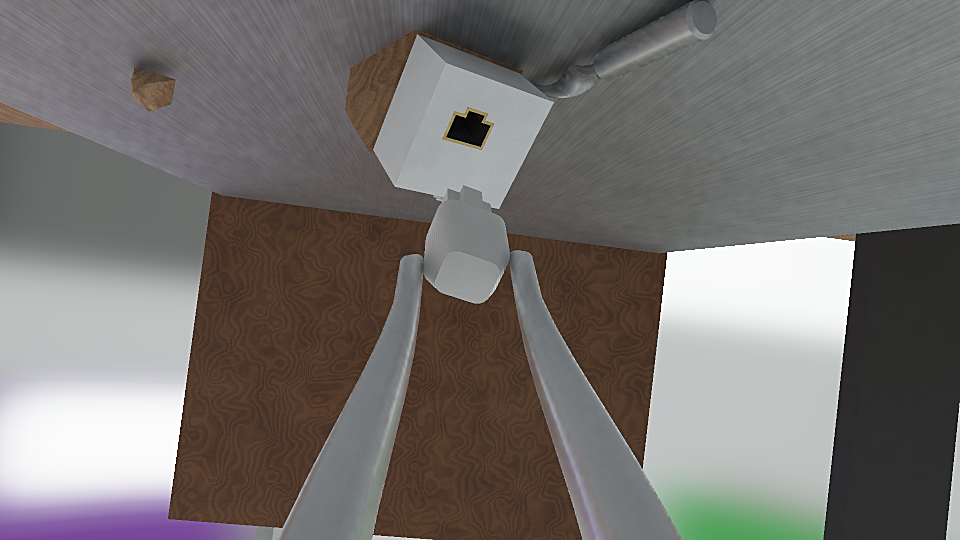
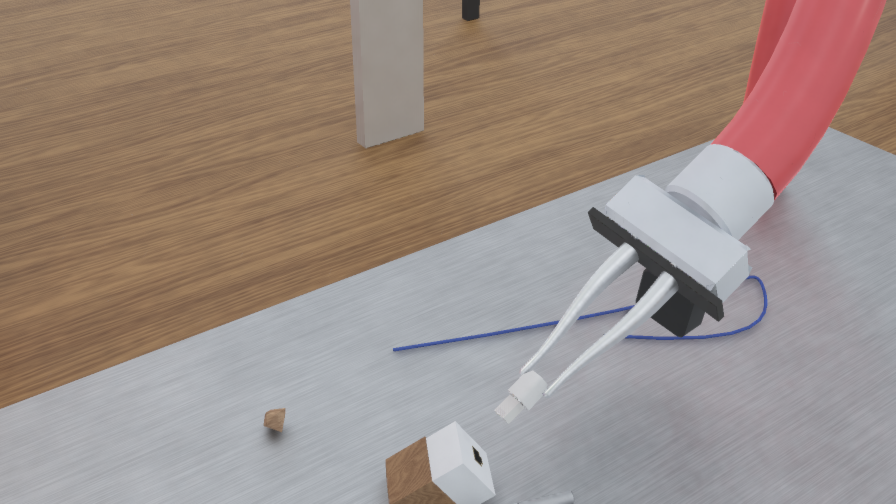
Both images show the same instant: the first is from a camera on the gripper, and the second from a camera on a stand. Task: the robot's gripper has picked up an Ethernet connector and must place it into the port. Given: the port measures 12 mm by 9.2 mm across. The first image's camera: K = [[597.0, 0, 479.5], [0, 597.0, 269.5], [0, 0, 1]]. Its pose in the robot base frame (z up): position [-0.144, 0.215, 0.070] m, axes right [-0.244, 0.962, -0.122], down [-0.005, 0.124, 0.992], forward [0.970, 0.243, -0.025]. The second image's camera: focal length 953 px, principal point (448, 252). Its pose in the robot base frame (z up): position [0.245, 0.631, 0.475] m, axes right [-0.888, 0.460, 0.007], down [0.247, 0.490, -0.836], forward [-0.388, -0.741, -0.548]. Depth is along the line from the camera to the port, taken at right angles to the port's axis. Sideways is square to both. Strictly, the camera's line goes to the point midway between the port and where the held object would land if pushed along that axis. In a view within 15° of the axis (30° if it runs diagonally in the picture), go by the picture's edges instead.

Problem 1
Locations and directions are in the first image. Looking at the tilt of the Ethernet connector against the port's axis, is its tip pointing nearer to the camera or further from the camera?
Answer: further

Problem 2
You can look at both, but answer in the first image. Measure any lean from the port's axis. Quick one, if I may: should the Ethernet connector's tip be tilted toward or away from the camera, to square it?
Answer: Toward

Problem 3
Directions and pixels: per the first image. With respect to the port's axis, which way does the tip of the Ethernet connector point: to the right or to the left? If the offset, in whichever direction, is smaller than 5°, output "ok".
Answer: right

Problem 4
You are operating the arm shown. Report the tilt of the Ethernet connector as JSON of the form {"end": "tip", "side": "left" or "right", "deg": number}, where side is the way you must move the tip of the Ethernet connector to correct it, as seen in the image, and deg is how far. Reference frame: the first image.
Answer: {"end": "tip", "side": "left", "deg": 11}

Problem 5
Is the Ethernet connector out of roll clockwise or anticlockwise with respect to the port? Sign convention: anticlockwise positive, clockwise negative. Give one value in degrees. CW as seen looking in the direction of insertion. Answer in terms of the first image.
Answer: 2
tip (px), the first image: (464, 206)
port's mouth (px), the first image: (468, 131)
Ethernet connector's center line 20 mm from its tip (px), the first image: (465, 242)
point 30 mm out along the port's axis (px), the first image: (514, 183)
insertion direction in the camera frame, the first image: [-0.39, -0.60, 0.70]
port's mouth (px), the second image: (476, 456)
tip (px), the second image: (501, 417)
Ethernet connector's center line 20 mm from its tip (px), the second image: (523, 395)
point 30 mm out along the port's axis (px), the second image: (515, 433)
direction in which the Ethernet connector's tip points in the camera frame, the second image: [-0.71, 0.69, -0.14]
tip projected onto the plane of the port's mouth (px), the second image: (466, 437)
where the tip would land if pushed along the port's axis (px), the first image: (428, 156)
